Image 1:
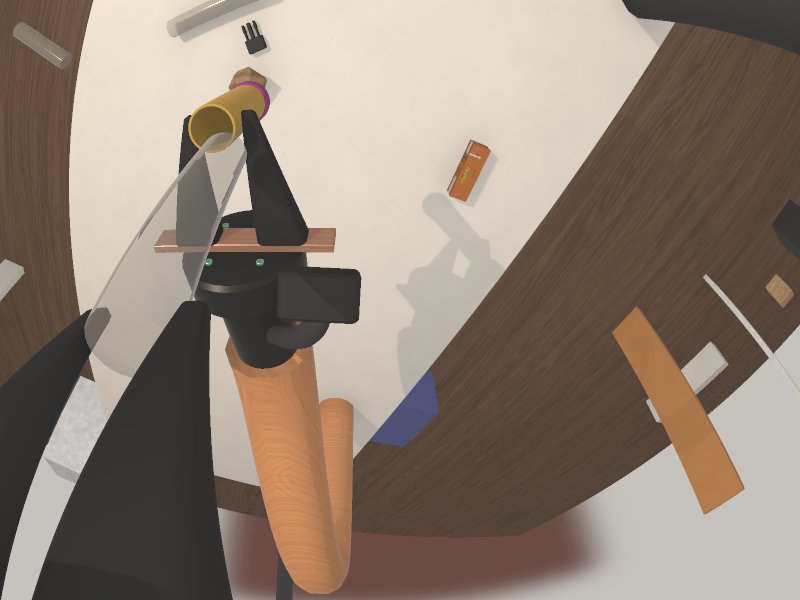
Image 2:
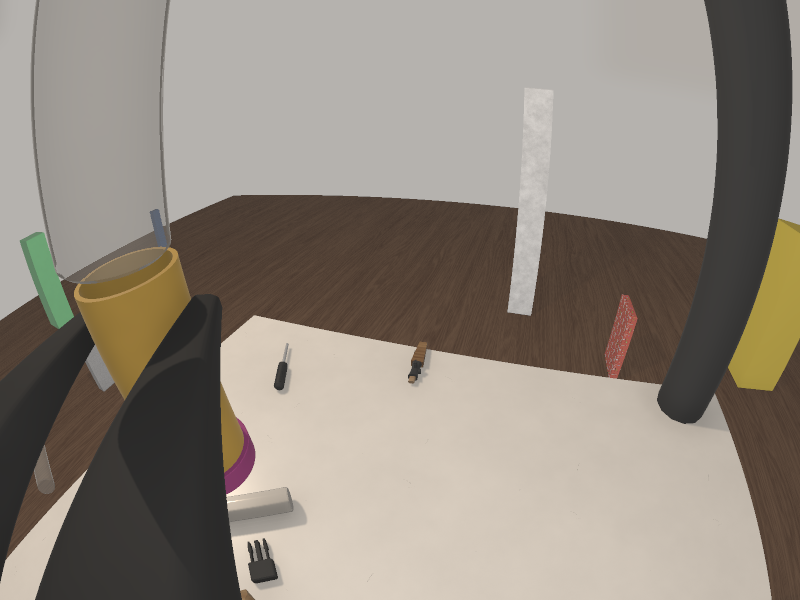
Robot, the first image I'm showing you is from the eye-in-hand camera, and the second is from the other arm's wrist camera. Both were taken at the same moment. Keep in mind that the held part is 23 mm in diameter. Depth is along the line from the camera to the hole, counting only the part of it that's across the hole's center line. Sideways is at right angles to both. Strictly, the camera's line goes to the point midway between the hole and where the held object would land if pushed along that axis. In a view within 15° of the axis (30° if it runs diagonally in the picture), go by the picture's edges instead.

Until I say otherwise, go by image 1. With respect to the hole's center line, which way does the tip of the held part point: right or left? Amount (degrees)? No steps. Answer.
left, 8.1°
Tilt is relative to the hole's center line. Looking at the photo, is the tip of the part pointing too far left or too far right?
It's pointing too far left.
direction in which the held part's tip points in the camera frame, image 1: [-0.22, -0.64, 0.73]
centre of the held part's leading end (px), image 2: (113, 256)
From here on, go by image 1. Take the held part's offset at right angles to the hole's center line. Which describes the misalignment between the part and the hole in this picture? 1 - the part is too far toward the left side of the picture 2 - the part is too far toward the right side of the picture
2
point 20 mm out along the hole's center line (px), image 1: (195, 140)
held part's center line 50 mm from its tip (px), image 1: (198, 196)
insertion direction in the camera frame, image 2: [0.02, 0.86, 0.51]
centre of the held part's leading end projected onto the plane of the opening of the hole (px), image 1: (229, 148)
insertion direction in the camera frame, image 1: [-0.08, -0.65, 0.75]
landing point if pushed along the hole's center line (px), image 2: (127, 295)
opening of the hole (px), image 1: (211, 128)
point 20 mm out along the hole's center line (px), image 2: (100, 183)
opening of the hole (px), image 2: (124, 271)
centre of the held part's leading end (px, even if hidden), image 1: (224, 154)
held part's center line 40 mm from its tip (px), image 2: (100, 23)
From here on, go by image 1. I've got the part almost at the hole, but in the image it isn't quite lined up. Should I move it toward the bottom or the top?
top
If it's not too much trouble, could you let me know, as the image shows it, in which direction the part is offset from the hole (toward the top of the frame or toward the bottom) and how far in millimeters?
Toward the bottom of the frame, 12.2 mm
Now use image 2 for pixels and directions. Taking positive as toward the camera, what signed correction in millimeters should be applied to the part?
-14.5 mm
